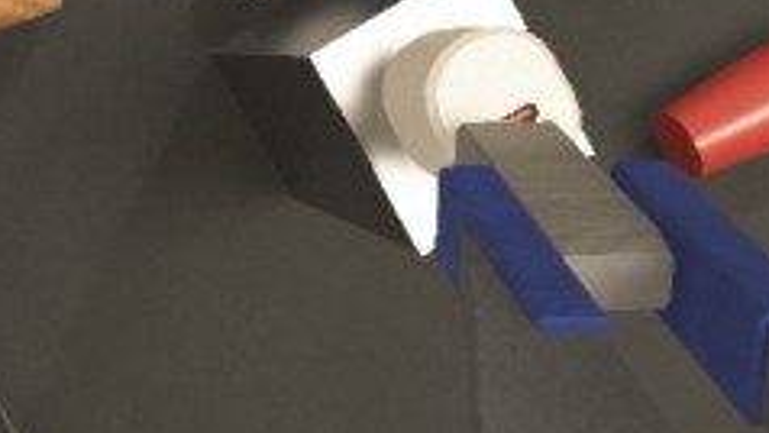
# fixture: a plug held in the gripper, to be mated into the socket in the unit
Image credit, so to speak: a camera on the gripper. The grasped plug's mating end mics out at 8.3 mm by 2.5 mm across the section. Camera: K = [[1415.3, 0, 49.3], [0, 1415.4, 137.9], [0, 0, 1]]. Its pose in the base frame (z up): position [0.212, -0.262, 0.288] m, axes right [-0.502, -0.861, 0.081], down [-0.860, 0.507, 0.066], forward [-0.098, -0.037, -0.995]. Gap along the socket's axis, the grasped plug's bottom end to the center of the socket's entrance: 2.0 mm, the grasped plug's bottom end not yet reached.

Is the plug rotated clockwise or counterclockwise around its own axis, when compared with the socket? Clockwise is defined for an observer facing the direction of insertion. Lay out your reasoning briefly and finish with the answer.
Across its leading end, its midline runs from [460, 129] to [521, 127]
Matched to the socket, that would run from [463, 142] to [519, 114]
So it's rolled about 28° clockwise
Answer: Clockwise
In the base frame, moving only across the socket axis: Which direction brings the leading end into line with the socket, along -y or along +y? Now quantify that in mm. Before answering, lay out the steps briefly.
Move down in the image ≈ -1.1 mm, along [-0.78, 0.62, 0.00]
Move farther from the camera ≈ 3.6 mm, along [-0.62, -0.78, 0.00]
y: -1.1 × 0.62 + 3.6 × -0.78 = -3.5 mm
Answer: -y, 3.5 mm
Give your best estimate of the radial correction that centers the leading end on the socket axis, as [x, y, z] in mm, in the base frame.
[-1.4, -3.5, 0.0]
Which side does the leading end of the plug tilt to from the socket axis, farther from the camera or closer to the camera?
Farther
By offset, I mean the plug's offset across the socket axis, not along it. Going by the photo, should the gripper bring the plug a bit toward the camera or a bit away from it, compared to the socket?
A bit away from the camera, 3.6 mm.
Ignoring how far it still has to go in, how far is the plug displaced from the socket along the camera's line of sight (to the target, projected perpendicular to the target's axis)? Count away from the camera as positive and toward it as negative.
-3.6 mm
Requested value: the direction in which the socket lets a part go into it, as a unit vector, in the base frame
[0.00, 0.00, -1.00]
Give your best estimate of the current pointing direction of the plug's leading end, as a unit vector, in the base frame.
[0.18, -0.23, -0.96]
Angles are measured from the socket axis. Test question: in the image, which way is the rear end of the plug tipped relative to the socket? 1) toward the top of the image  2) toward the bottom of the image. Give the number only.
2
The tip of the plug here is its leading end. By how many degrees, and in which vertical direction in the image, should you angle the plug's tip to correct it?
17° down
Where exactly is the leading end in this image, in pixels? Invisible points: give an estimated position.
[491, 128]
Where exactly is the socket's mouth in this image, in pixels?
[511, 123]
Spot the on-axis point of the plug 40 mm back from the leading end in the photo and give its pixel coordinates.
[587, 248]
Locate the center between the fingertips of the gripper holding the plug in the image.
[549, 208]
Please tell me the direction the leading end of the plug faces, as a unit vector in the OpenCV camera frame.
[0.03, -0.34, 0.94]
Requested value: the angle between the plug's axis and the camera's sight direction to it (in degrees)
25°
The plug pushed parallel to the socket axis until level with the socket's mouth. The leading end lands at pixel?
[485, 127]
